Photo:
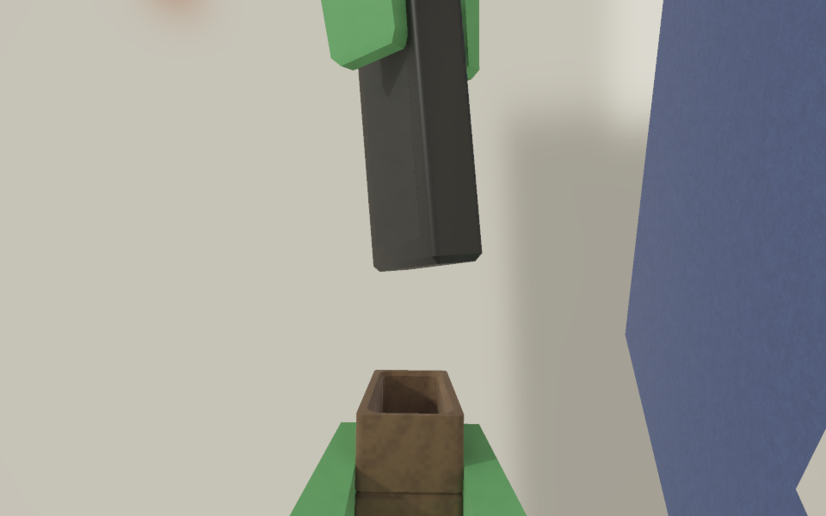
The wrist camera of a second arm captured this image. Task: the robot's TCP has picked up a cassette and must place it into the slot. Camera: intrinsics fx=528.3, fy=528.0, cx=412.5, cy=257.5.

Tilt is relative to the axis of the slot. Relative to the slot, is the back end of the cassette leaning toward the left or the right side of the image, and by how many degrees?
Toward the left side, 5 degrees
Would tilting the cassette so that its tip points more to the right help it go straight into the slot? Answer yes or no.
no
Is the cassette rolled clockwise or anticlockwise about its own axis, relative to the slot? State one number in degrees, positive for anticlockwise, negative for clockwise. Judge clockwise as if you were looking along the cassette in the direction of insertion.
21
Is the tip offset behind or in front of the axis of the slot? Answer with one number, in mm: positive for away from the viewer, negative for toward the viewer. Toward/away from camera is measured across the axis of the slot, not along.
4.2
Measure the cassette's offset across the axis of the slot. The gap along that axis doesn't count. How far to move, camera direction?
4.2 mm toward the camera.
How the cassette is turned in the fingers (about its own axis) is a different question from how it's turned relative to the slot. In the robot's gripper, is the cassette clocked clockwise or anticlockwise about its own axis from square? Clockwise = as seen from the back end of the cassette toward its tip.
Clockwise
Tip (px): (421, 267)
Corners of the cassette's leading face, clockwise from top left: (379, 271), (438, 263), (475, 261), (408, 269)
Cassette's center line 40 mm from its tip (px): (405, 72)
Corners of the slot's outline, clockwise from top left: (384, 371), (436, 372), (448, 412), (372, 411)
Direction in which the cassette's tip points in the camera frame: [0.08, 1.00, -0.04]
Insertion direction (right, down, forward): [-0.01, 1.00, -0.05]
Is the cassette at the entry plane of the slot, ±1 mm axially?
No
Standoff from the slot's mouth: 23.3 mm
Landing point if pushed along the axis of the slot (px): (420, 384)
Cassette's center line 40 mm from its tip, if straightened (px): (423, 72)
